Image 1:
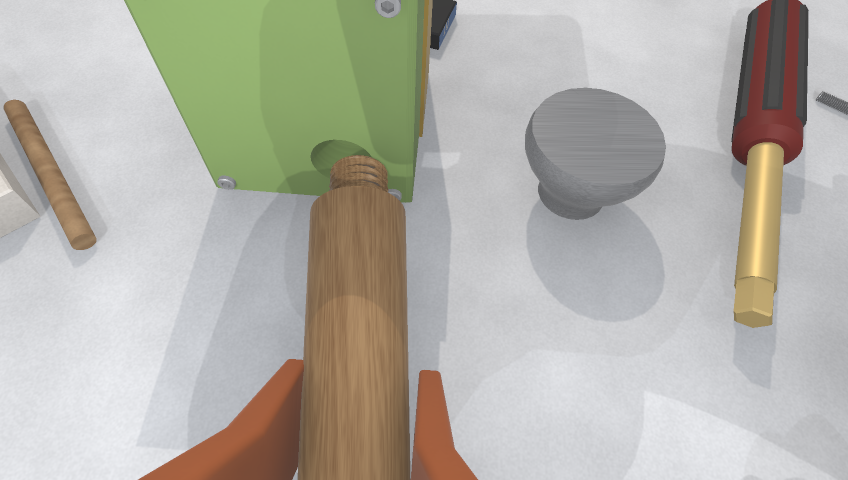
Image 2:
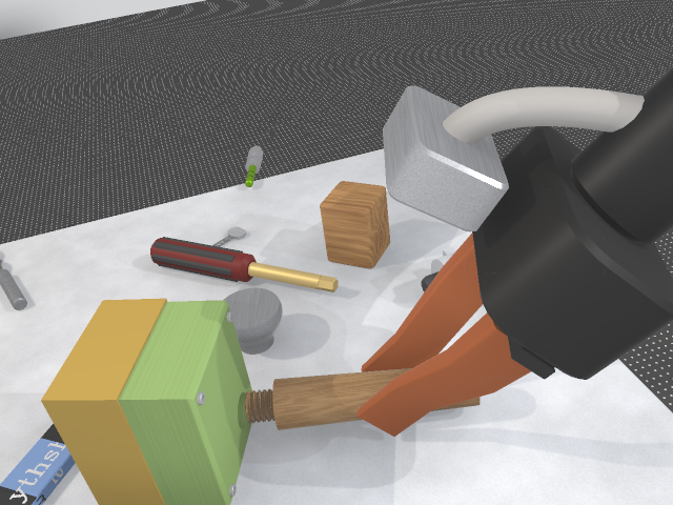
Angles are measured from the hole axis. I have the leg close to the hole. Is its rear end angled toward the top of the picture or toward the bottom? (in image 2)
Top

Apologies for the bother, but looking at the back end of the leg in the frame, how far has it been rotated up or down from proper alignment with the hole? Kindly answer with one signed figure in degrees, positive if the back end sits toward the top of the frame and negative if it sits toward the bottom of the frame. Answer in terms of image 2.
+5°

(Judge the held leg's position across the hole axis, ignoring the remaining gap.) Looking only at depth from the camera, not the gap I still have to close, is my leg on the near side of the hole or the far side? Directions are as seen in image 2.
It's on the far side.

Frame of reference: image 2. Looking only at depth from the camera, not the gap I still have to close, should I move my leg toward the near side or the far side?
Toward the near side.

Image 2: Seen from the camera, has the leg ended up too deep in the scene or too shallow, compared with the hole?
Too deep

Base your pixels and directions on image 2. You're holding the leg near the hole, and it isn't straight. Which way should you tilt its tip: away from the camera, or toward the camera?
away

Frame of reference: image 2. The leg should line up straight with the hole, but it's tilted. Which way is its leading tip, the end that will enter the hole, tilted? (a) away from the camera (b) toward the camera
b

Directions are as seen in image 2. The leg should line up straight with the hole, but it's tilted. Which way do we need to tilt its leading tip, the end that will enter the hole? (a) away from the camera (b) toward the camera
a

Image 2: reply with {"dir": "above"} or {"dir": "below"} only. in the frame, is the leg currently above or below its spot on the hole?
{"dir": "above"}
